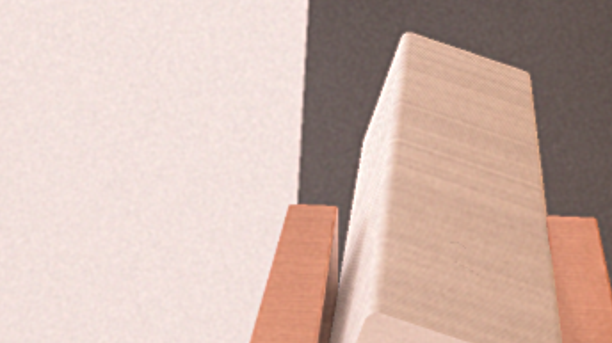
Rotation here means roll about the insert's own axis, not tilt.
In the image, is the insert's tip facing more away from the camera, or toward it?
Away
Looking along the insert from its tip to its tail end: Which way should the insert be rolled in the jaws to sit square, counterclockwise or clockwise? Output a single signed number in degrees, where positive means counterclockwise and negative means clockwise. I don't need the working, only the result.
-17
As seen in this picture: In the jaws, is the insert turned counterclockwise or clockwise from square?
Clockwise
